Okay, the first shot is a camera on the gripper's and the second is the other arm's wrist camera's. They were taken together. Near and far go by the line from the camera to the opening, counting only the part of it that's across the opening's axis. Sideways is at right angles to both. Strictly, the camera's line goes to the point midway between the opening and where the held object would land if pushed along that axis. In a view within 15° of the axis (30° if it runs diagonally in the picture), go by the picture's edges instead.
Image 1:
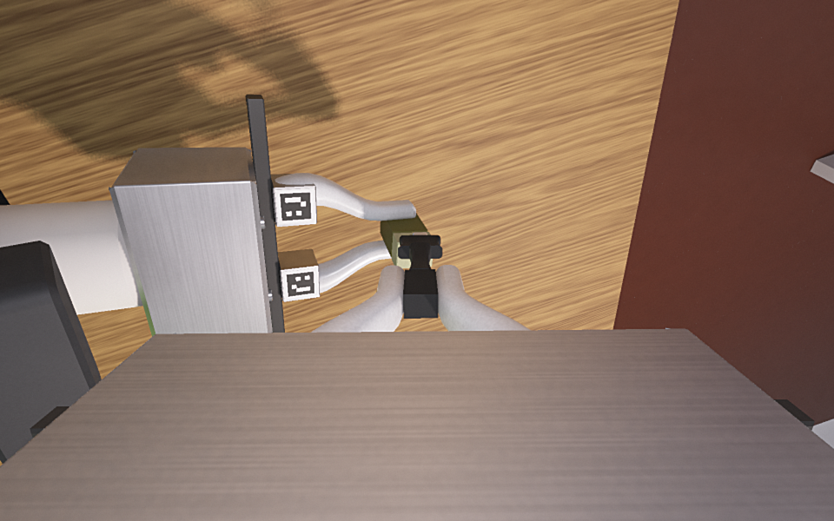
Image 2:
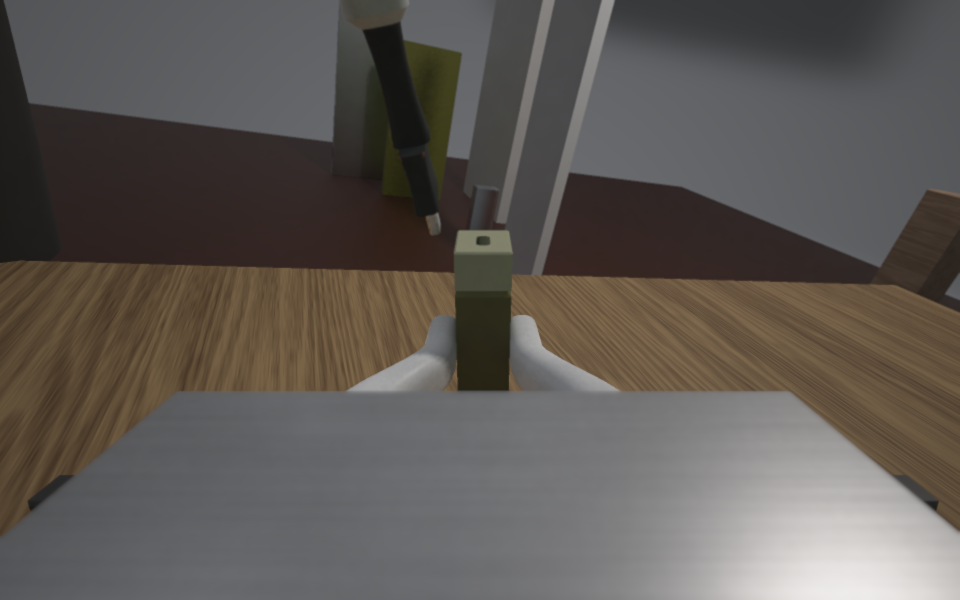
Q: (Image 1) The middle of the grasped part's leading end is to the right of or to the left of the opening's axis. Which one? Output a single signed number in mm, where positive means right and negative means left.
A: 6.1
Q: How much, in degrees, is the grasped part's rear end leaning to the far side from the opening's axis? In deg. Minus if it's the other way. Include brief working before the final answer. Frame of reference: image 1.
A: Leading end at (419, 235)
50 mm back along its center line: (420, 282)
If it were straight, that would be at (461, 303)
The difference has a component of 33.8 px to the near side
At about 2.47 px/mm, that's 33.8 / 2.47 = 13.7 mm
Its rear end leans asin(13.7 / 50) = 16° that way, so its leading end points to the far side
So: -16
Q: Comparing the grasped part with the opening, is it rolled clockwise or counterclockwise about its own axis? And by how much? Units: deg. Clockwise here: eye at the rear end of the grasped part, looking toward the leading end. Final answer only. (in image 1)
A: 4° counterclockwise
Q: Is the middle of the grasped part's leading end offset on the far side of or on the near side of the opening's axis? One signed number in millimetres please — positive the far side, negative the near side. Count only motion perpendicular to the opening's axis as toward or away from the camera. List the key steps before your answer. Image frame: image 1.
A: Image 1: leading end at (419, 235), opening at (415, 255)
Image 2: leading end at (435, 228), opening at (483, 240)
Let g be the gap along the axis, d the offset away from image 1's camera, and s the offset to the right in image 1
s ≈ 6.1 mm
In image 1 it looks -6.6 mm out along the axis: 0.55 g + 0.84 d - 0.03 s = -6.6
In image 2 it looks 3.0 mm out along the axis: 0.95 g + 0.16 d + 0.27 s = 3.0
Solving: g = 3.0 mm, d = -9.6 mm
So: -9.6
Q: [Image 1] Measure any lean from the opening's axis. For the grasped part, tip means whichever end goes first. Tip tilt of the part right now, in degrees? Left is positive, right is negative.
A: -9°
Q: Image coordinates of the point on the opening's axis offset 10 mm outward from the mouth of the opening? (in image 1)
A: (421, 266)
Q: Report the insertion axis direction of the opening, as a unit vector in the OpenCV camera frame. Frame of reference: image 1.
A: [-0.27, -0.48, 0.83]
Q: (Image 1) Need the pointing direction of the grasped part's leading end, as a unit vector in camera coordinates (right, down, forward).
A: [0.00, -0.34, 0.94]
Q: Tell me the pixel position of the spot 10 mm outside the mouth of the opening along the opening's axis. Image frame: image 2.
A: (483, 199)
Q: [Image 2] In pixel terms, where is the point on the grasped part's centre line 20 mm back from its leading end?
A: (414, 149)
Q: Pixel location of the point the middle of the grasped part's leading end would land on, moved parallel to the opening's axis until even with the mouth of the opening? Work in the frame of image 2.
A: (435, 240)
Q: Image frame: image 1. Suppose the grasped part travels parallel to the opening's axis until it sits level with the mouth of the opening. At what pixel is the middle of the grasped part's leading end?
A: (418, 232)
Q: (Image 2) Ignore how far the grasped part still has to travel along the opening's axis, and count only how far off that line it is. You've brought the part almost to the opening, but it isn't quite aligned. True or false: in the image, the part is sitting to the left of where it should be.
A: True
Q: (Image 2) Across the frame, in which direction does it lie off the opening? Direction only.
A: left
